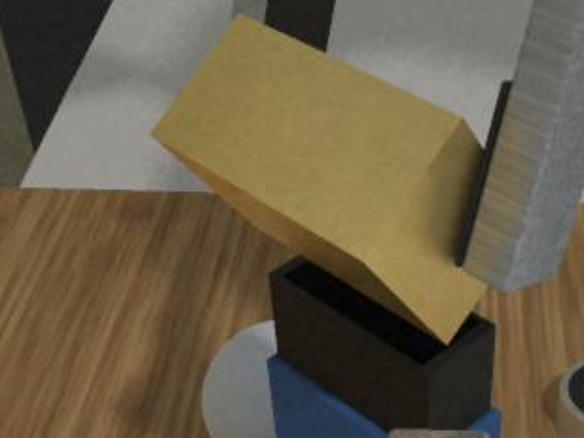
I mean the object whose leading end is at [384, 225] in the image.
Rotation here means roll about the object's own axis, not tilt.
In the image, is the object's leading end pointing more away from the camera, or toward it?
away

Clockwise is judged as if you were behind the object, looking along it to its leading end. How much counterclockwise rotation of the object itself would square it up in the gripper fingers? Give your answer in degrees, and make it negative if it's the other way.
0

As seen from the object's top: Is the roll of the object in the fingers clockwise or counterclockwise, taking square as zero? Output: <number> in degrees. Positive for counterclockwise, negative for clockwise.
0
